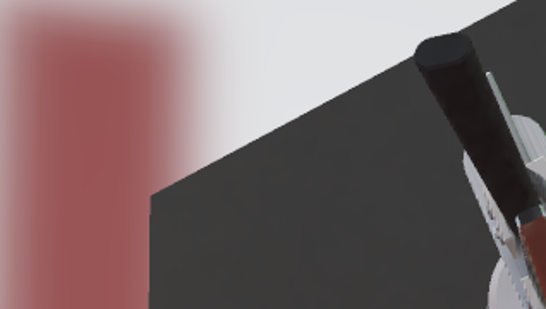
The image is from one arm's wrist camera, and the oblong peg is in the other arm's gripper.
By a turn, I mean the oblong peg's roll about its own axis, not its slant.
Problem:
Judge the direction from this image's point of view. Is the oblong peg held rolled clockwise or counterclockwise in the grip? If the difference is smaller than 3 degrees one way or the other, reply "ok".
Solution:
Clockwise
